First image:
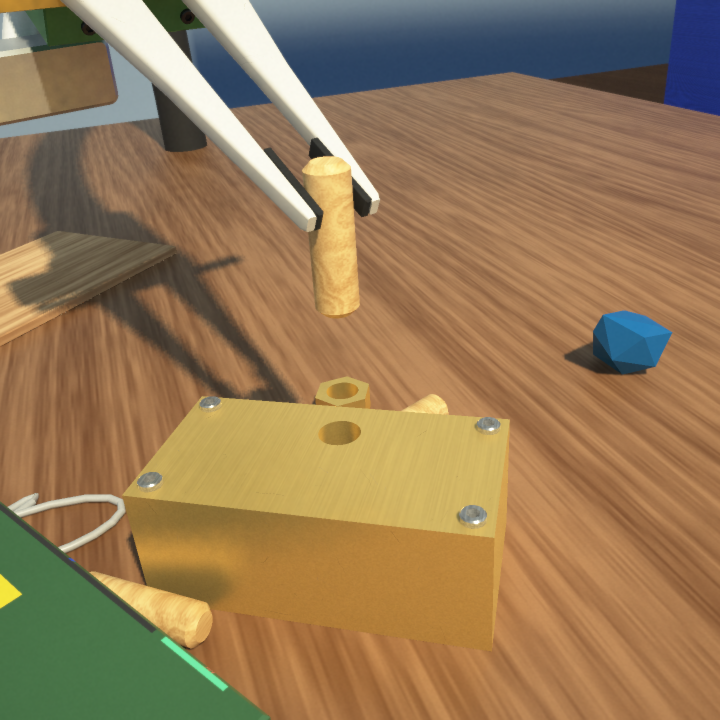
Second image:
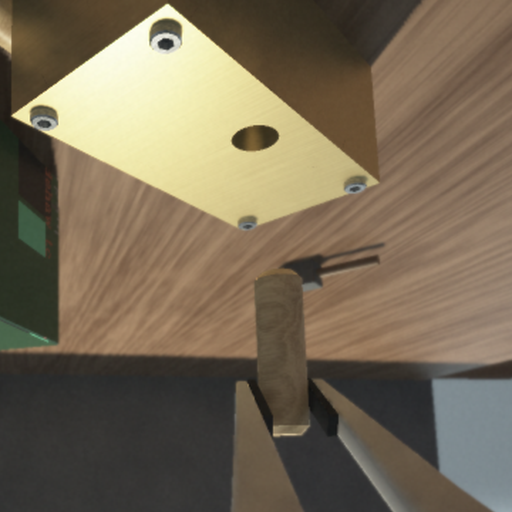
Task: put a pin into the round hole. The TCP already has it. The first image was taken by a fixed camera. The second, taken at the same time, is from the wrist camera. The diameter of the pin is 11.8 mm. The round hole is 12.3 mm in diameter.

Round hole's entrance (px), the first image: (339, 432)
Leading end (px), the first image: (338, 311)
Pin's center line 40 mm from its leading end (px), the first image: (326, 161)
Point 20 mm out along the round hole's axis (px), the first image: (333, 371)
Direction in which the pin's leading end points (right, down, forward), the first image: [0.06, 0.87, 0.49]
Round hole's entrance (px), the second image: (255, 138)
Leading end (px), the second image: (277, 273)
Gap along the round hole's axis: 36.5 mm
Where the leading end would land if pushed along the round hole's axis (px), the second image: (270, 136)
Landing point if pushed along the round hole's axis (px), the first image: (348, 426)
